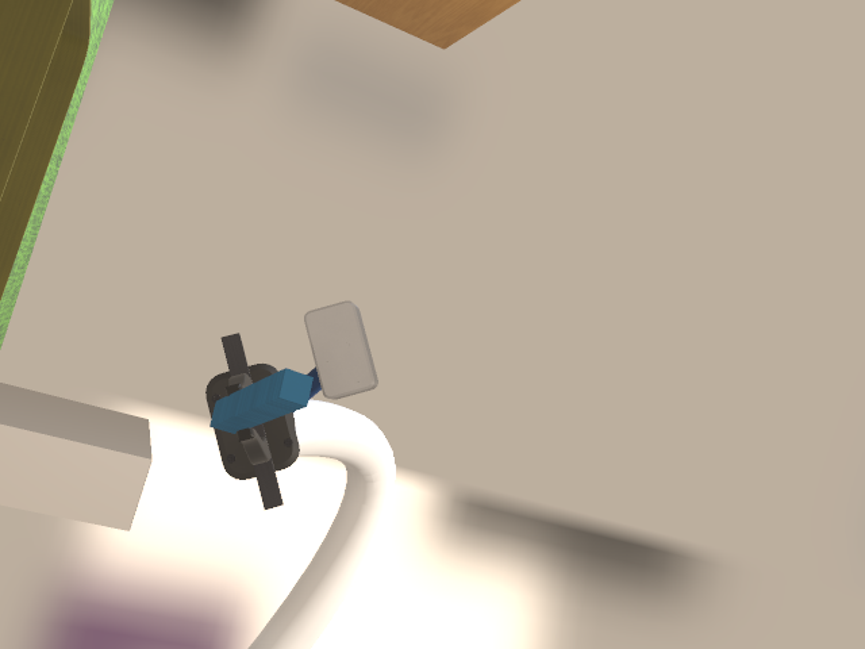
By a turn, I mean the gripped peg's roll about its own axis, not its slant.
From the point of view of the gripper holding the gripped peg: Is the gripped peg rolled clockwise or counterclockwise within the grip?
counterclockwise
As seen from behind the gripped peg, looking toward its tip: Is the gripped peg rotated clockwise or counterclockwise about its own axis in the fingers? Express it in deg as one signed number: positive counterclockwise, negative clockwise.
29
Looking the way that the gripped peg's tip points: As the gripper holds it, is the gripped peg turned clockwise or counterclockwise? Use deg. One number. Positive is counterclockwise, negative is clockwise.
29
